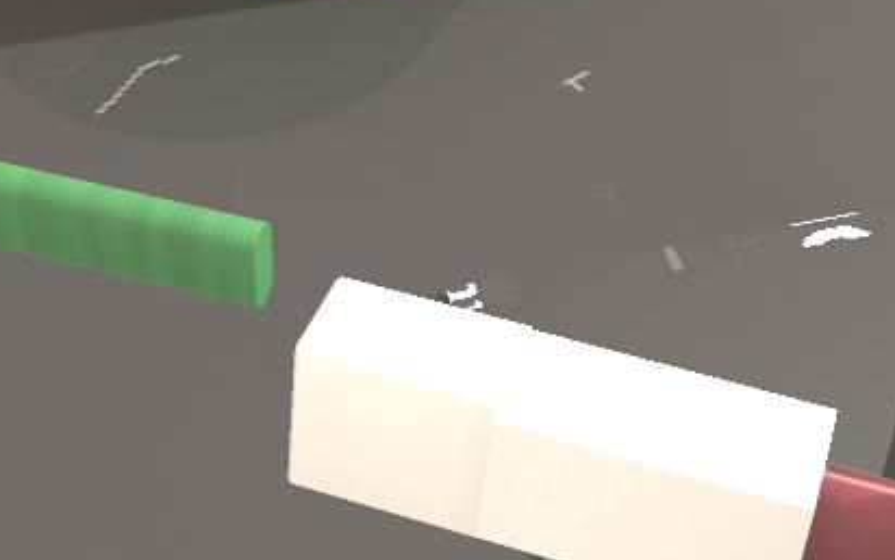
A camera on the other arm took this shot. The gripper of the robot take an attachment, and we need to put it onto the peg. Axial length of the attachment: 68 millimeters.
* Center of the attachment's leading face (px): (312, 379)
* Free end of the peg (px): (263, 266)
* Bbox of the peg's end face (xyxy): [254, 222, 273, 308]
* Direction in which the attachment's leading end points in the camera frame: [-0.94, -0.24, 0.25]
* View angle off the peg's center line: 75°
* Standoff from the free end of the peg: 5 mm
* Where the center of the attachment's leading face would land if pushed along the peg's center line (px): (255, 365)
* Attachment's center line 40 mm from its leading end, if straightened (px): (825, 504)
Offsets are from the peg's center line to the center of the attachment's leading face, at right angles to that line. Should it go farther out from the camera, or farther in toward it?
Farther in toward the camera, 5 mm.
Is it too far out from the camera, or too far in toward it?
Too far out from the camera, 5 mm.
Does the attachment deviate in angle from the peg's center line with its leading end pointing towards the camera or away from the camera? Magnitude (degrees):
Away, 1°
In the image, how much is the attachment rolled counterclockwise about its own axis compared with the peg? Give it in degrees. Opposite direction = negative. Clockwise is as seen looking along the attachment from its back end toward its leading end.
-11
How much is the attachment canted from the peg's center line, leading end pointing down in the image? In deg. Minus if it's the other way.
-2
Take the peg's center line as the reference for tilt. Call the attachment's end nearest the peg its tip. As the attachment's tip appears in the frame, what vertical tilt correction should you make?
Tip tilted down
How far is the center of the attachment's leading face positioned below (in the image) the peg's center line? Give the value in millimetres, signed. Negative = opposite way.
8
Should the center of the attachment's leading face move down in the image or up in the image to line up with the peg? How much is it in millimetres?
Up, 8 mm
